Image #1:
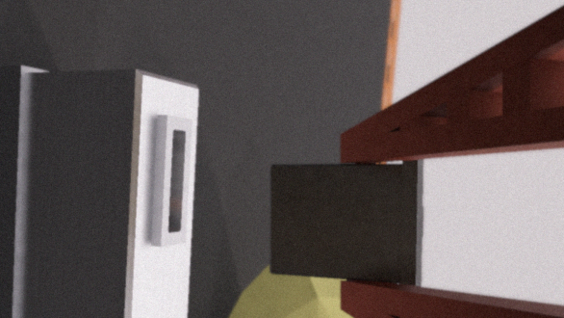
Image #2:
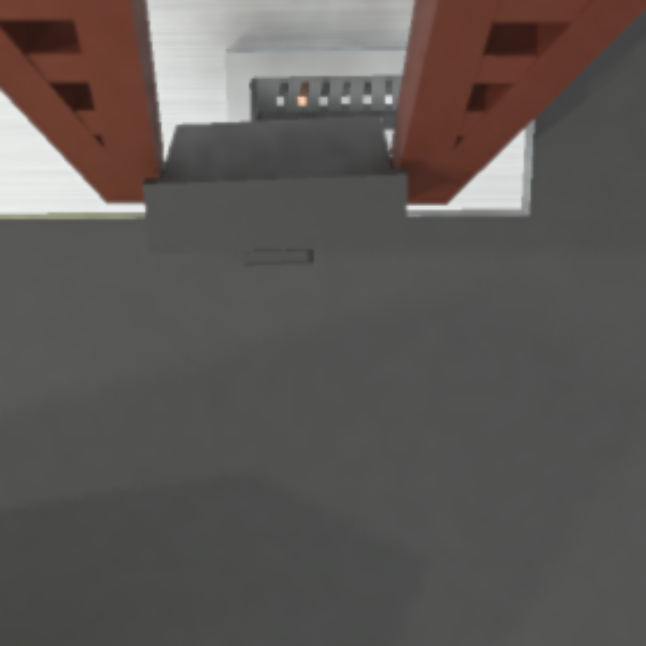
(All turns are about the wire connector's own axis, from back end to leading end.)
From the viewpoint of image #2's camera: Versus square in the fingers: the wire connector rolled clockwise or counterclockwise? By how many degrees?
3° counterclockwise

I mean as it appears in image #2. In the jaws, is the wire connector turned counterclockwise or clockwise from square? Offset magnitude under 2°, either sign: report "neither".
Counterclockwise

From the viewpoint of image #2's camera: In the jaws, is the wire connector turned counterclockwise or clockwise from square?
Counterclockwise

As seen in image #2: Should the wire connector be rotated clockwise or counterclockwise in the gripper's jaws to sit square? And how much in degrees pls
3° clockwise

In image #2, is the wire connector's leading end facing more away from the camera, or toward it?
Away
